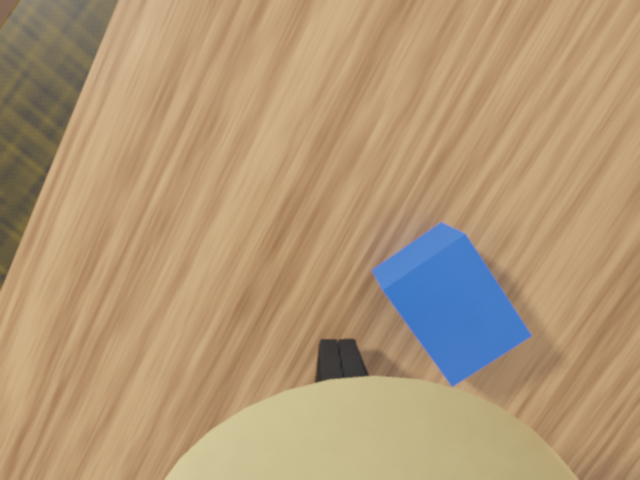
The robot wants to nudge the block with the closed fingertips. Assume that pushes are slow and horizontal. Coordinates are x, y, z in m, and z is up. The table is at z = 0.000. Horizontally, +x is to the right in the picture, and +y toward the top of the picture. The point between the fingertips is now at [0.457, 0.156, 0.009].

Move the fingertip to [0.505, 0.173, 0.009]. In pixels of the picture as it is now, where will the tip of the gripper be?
[477, 319]

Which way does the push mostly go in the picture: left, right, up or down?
right

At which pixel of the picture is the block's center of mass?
[446, 300]

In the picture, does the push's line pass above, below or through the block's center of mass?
Below it

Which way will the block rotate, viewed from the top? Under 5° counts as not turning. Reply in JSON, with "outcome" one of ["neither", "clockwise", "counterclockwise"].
{"outcome": "counterclockwise"}
